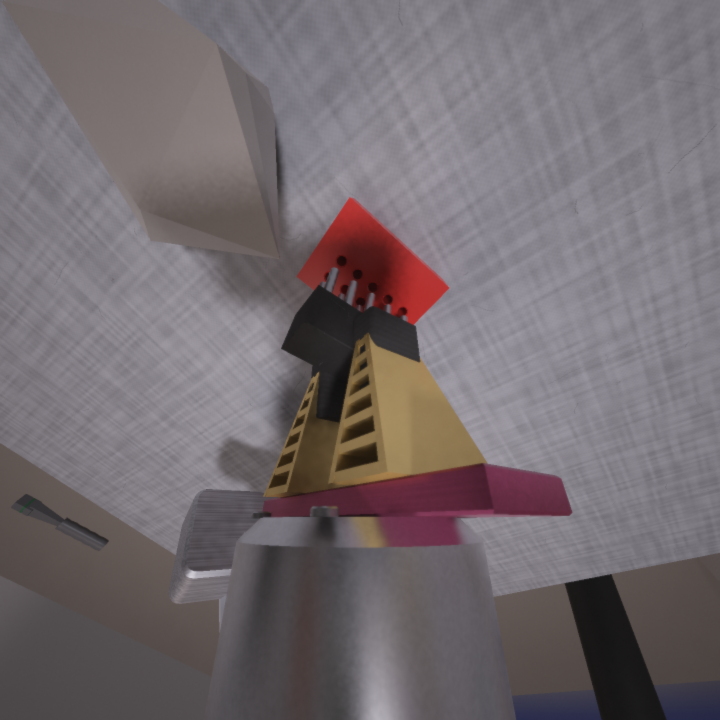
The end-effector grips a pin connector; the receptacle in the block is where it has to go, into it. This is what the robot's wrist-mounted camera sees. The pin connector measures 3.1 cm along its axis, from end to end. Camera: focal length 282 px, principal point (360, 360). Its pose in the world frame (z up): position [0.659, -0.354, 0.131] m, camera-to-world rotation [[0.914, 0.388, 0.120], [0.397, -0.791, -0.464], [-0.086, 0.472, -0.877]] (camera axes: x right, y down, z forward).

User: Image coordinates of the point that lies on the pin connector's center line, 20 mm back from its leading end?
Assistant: (355, 342)
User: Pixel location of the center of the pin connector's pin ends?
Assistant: (365, 302)
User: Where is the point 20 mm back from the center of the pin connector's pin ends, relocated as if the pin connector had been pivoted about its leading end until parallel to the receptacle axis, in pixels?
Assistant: (360, 320)
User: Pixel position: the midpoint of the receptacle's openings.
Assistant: (366, 295)
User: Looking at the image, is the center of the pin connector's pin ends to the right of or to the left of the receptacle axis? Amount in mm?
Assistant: 0 mm
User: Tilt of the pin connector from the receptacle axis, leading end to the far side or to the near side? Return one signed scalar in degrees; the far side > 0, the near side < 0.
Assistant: -25
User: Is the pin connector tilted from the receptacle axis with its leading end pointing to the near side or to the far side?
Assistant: near side
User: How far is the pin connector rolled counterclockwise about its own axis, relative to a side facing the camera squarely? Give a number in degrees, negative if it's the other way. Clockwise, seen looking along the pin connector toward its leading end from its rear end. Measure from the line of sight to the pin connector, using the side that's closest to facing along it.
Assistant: -26
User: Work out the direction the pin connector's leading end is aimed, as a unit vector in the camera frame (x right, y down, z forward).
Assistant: [0.17, -0.79, 0.59]
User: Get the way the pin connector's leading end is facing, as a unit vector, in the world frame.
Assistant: [-0.09, 0.42, -0.90]
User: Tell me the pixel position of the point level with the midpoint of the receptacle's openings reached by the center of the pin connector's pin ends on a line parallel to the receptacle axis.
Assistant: (366, 294)
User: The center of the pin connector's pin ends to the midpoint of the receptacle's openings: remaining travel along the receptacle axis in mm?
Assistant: 10 mm
